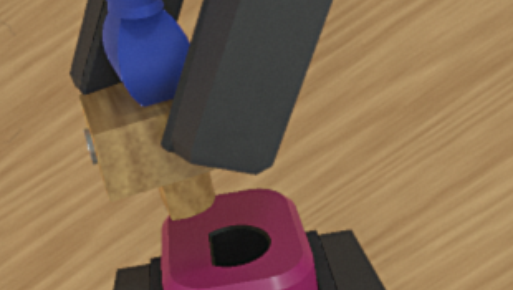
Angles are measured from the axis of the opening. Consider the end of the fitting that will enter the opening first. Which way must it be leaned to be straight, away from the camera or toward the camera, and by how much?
Away from the camera, 5.2°
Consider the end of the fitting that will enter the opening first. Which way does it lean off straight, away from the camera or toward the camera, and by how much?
Toward the camera, 5.2°
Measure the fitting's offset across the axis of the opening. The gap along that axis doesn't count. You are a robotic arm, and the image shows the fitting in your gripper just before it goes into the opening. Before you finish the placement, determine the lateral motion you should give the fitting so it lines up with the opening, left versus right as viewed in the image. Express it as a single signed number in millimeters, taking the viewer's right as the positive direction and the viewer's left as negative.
+6 mm
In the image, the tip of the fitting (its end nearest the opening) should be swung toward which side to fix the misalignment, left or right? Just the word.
left
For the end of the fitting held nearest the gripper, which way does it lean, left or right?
left
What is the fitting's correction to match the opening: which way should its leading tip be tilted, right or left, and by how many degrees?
Left, 3.6 degrees
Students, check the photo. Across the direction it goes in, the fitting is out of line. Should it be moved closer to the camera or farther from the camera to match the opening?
Closer
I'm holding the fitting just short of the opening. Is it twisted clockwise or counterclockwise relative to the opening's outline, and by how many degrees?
Counterclockwise, 11.1 degrees.
